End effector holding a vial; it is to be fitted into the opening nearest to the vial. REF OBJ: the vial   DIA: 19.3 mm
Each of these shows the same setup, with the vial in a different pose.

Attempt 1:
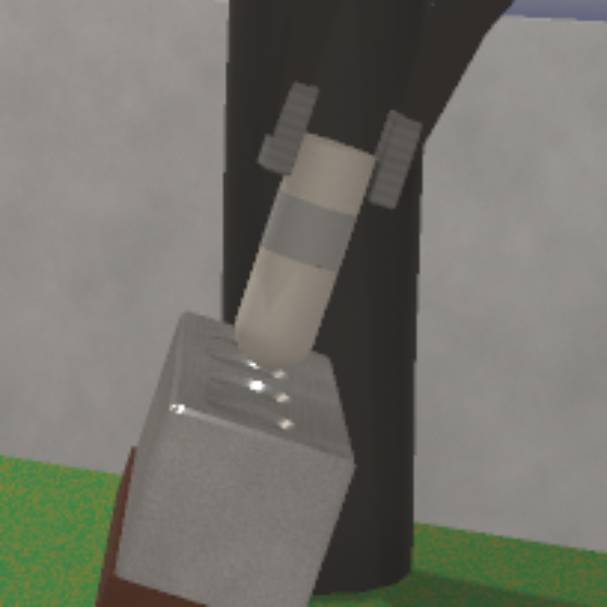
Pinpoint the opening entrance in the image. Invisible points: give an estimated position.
(247, 411)
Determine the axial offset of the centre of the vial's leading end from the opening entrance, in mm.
11

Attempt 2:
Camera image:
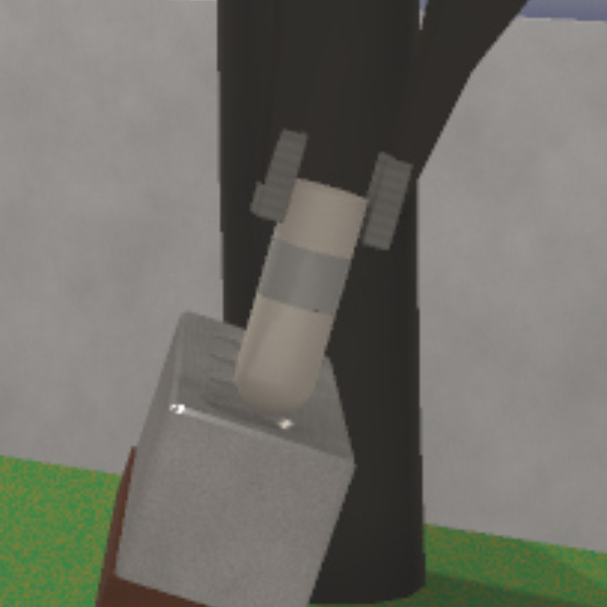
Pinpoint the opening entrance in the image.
(247, 411)
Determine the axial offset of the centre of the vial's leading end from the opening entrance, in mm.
1

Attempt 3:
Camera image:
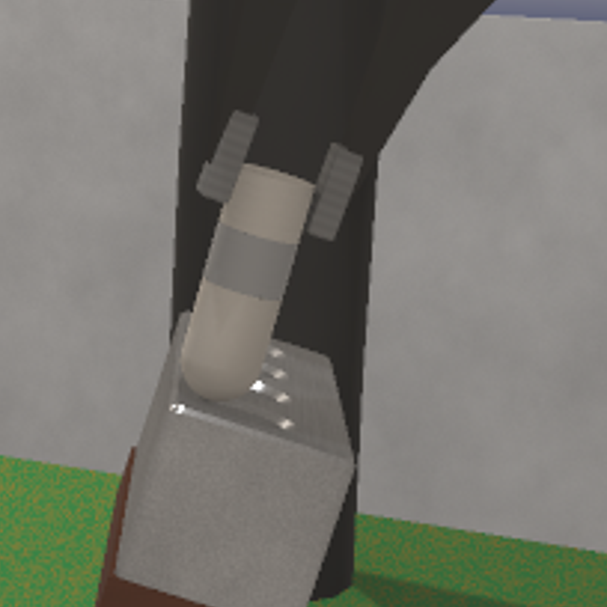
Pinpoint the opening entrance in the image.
(247, 411)
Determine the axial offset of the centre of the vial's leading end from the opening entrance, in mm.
1

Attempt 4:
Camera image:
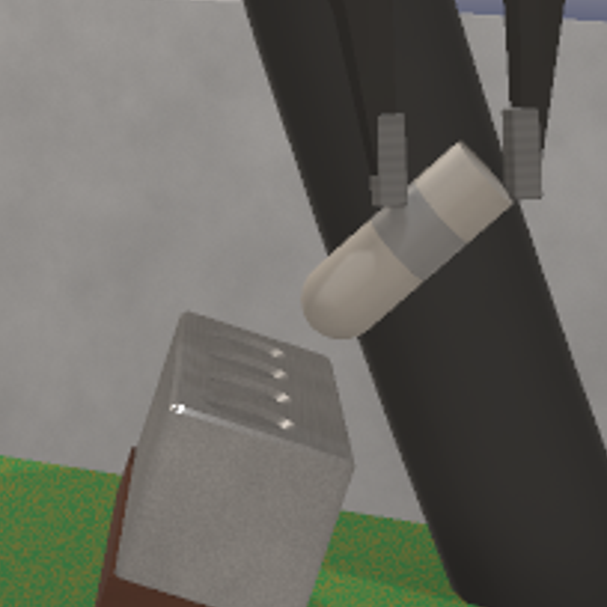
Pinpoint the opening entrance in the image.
(247, 411)
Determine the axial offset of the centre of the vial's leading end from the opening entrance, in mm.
24

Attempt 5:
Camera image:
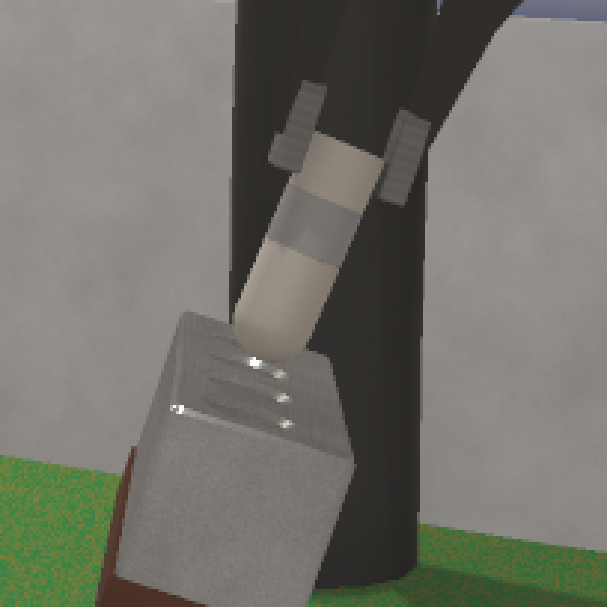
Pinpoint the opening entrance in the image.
(247, 411)
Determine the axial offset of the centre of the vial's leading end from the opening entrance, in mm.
12

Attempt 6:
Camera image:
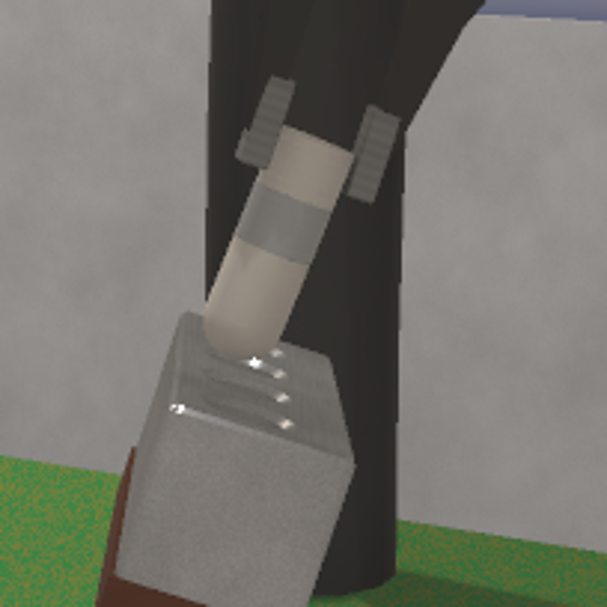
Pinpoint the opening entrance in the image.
(247, 411)
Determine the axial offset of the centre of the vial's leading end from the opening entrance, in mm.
11

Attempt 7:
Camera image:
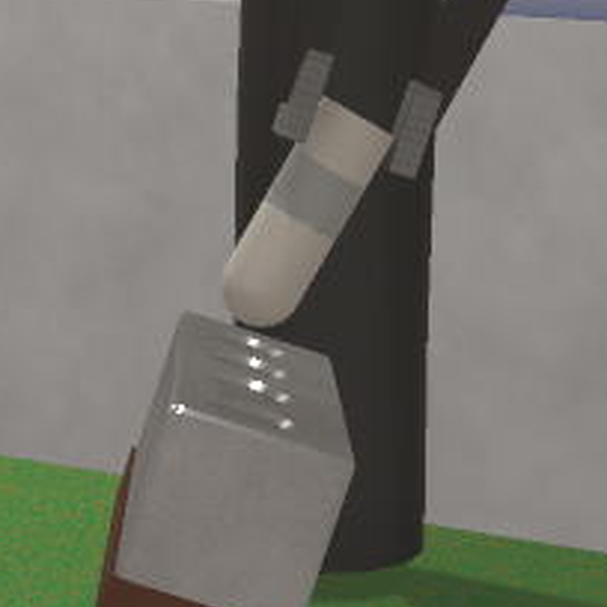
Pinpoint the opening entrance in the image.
(247, 411)
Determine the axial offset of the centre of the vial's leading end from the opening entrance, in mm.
20

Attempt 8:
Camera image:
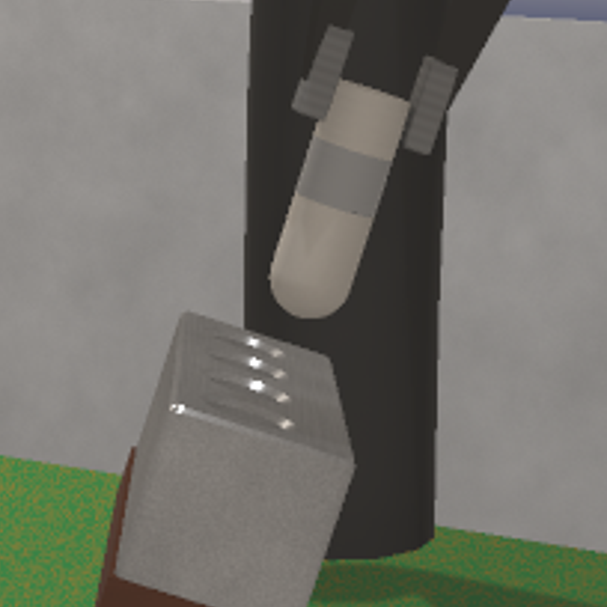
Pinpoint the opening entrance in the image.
(247, 411)
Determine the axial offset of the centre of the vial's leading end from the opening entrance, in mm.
26
